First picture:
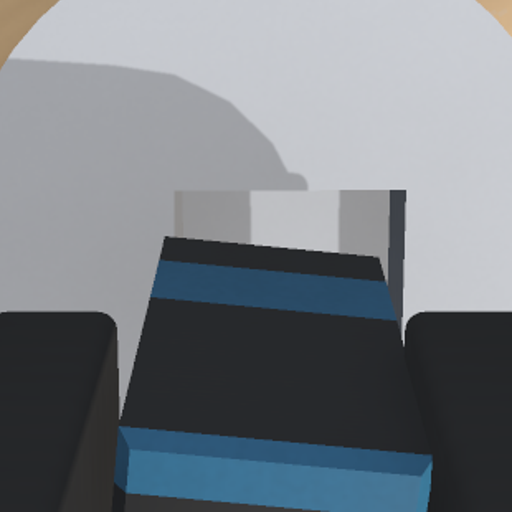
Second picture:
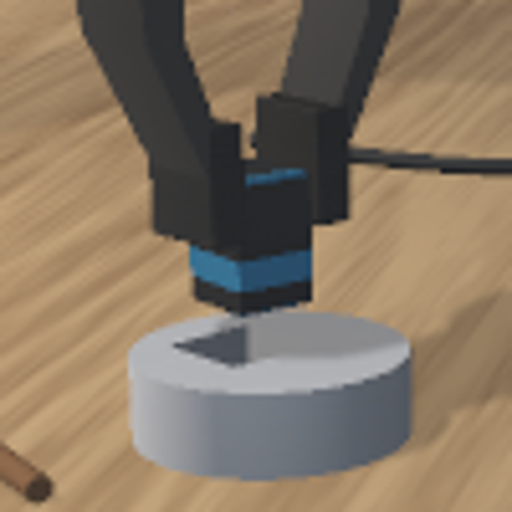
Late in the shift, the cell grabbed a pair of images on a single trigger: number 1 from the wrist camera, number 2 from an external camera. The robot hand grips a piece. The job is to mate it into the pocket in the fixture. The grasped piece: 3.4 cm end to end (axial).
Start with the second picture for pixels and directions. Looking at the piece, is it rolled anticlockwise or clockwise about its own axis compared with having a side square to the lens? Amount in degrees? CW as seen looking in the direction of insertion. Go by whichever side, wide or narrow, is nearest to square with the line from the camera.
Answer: Unclear from this view: somewhere between 18.0 degrees anticlockwise and 46.0 degrees anticlockwise. I'd look again from closer, or from another side.
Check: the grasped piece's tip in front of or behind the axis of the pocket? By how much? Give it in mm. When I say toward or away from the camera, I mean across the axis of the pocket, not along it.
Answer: behind, 1.5 mm
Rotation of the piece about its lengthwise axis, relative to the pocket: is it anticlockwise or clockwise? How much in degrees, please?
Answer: clockwise, 5.9 degrees
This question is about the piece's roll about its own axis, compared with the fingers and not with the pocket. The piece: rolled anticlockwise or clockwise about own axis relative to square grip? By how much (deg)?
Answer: clockwise, 5.9 degrees
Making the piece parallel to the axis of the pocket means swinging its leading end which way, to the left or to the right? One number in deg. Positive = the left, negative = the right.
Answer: -0.3
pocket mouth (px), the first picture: [289, 298]
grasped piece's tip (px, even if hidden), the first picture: [261, 340]
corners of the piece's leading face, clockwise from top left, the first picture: [174, 242], [367, 260], [344, 434], [158, 417]
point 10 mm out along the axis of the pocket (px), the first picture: [292, 342]
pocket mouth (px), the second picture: [241, 345]
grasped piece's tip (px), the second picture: [252, 302]
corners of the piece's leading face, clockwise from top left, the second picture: [197, 300], [262, 287], [307, 303], [241, 317]
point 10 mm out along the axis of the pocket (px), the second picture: [240, 307]
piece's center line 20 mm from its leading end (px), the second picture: [250, 225]
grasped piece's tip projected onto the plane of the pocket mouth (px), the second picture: [253, 343]
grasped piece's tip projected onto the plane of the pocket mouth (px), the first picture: [260, 292]
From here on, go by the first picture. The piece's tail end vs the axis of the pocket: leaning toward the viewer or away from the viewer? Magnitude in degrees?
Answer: 0.0 degrees
